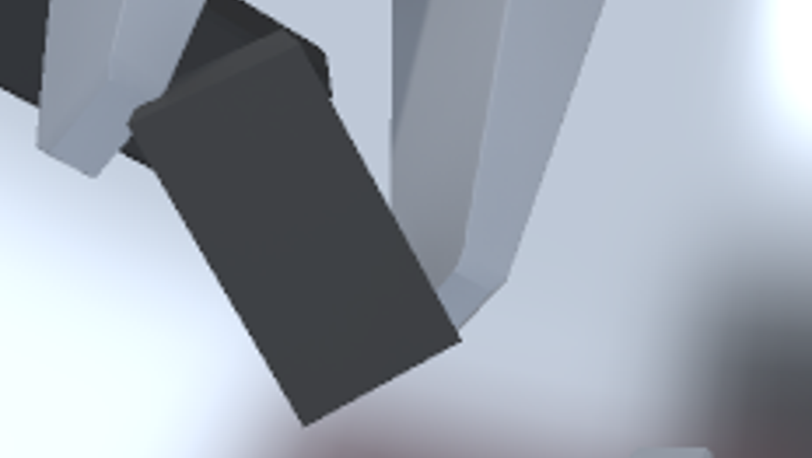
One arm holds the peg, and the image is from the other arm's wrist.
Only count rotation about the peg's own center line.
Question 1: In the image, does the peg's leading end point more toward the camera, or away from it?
Toward
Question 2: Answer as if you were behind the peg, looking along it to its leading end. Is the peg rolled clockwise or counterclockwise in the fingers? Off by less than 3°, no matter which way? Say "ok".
Counterclockwise
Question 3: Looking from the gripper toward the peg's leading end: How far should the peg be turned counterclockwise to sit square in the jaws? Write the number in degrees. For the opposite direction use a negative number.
-30
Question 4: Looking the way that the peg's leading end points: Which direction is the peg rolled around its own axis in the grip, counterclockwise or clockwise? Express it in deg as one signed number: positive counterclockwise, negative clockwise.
30
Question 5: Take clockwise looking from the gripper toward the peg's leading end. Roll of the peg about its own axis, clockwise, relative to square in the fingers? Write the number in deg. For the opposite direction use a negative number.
-30
